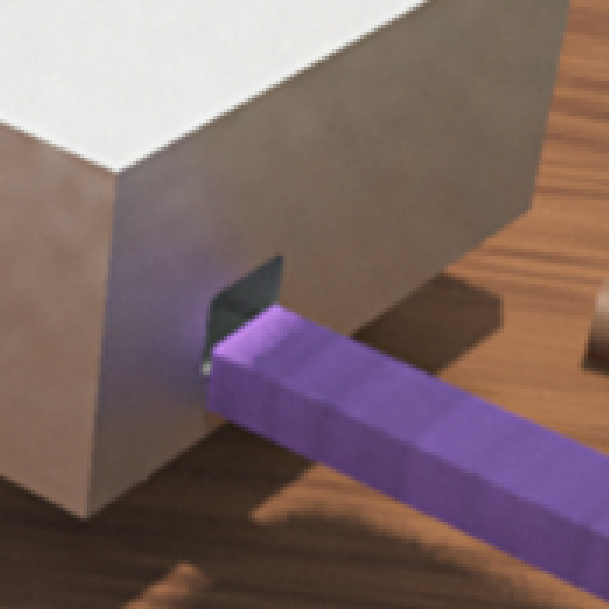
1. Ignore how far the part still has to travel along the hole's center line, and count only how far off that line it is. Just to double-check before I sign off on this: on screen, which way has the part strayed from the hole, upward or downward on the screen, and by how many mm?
Downward, 3.6 mm
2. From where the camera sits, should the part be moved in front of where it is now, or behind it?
in front
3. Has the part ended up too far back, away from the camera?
Yes
